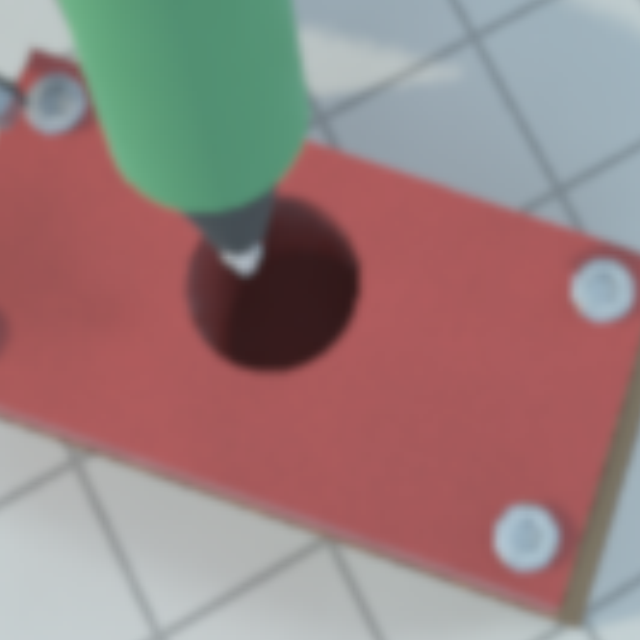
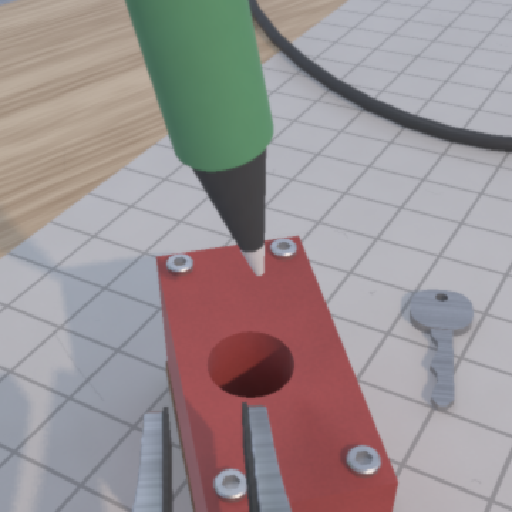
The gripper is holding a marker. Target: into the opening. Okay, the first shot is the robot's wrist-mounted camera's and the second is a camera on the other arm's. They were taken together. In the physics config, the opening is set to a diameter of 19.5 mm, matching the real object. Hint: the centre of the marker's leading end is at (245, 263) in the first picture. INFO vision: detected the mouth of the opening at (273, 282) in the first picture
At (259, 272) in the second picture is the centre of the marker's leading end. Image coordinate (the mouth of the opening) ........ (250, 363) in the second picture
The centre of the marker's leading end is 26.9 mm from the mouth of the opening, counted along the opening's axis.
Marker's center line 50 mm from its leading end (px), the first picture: (190, 45)
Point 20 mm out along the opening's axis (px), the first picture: (254, 253)
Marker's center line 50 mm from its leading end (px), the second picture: (204, 67)
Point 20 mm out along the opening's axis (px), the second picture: (250, 300)
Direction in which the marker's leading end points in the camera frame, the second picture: [0.20, 0.65, 0.73]
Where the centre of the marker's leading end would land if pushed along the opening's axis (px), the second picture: (258, 360)
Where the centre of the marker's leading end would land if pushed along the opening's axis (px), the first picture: (272, 301)
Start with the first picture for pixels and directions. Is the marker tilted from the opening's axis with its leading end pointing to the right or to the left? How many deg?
0°
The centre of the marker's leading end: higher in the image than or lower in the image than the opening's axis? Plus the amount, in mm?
Lower, 2.1 mm
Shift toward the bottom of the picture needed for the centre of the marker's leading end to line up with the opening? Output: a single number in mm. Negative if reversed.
-2.1
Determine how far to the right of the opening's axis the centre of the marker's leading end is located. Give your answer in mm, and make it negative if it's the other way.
-0.1
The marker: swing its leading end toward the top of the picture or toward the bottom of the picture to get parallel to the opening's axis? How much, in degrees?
Up, 12°
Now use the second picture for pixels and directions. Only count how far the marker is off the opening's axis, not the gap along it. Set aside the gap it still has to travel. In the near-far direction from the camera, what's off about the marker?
It's too far from the camera.
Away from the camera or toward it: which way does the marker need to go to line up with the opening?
toward
